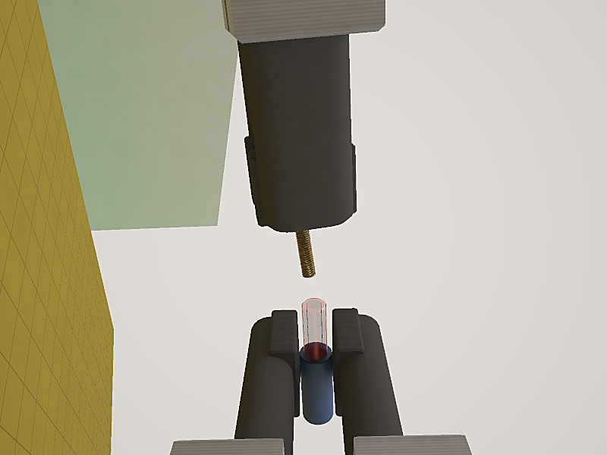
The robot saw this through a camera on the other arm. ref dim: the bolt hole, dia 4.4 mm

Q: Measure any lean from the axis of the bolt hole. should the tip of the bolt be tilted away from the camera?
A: yes
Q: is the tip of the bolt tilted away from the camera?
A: no
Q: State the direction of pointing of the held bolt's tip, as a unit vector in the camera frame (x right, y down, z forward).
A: [0.15, 0.94, 0.32]
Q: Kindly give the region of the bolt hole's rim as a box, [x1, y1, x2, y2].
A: [306, 299, 321, 308]
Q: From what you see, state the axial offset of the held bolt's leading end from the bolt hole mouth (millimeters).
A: 10.2 mm
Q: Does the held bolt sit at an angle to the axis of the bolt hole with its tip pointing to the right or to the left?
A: Right
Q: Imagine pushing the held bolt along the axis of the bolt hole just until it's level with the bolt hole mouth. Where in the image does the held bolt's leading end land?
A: (310, 304)
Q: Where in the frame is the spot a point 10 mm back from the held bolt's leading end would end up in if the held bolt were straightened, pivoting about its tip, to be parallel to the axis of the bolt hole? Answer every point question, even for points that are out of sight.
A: (307, 244)
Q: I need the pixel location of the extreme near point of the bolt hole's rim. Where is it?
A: (314, 308)
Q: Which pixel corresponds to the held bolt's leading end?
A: (309, 275)
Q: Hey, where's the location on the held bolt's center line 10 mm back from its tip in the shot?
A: (304, 242)
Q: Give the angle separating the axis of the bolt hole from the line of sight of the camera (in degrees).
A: 55°
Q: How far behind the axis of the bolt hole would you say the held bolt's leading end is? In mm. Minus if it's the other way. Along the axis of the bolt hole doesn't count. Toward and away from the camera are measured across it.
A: -0.2
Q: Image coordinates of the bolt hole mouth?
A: (313, 304)
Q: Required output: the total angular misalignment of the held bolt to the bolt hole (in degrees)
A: 9°
